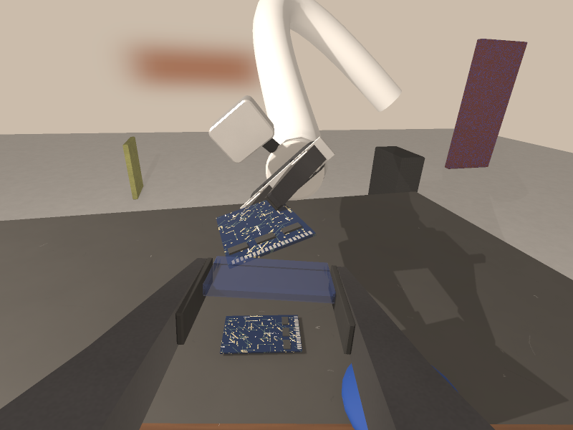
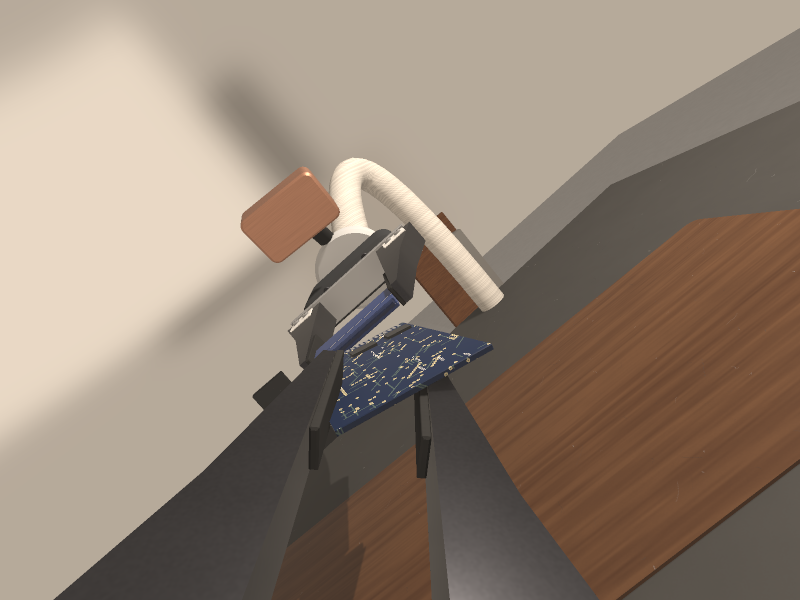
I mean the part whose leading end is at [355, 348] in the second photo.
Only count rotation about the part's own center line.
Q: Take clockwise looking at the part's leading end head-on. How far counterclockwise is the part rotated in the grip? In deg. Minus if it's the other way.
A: -30
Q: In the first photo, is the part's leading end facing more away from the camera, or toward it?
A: Toward
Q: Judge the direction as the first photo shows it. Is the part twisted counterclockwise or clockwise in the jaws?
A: Clockwise
